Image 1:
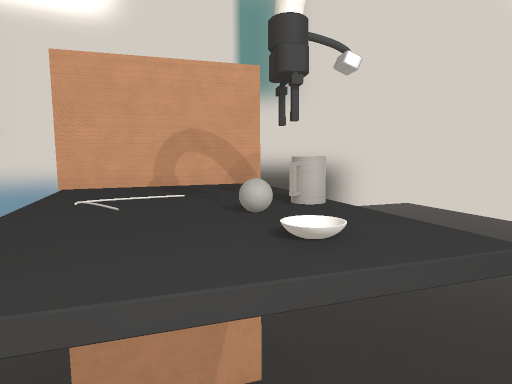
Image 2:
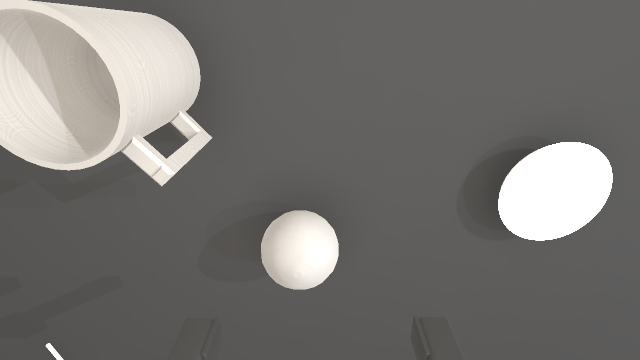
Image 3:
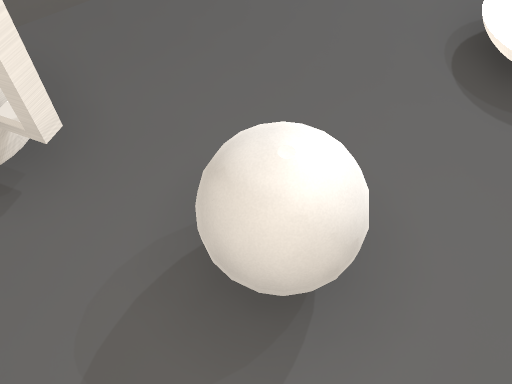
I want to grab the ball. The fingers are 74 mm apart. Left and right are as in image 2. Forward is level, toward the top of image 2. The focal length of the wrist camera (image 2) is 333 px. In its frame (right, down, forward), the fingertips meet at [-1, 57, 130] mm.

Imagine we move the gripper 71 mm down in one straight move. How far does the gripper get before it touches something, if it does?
All the way

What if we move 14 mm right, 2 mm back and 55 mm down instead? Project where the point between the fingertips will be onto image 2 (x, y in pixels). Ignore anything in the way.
[344, 248]

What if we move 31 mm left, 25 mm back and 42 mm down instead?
[259, 297]
